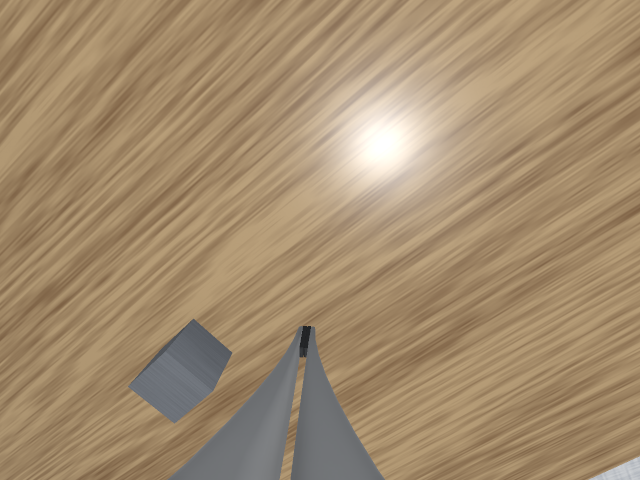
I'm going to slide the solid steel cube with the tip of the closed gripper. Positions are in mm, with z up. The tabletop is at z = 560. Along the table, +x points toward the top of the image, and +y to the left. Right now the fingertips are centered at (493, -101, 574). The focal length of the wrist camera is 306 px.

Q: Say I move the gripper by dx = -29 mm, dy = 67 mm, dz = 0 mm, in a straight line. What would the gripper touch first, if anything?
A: The solid steel cube
